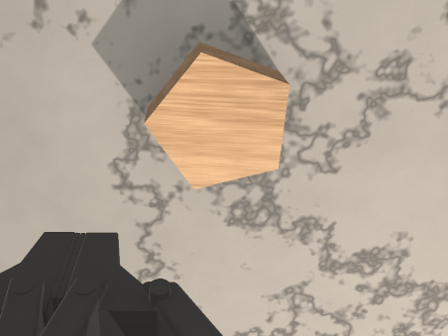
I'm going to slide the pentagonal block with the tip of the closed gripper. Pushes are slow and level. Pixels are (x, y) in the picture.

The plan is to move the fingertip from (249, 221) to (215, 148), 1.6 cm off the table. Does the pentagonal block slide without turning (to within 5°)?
No.
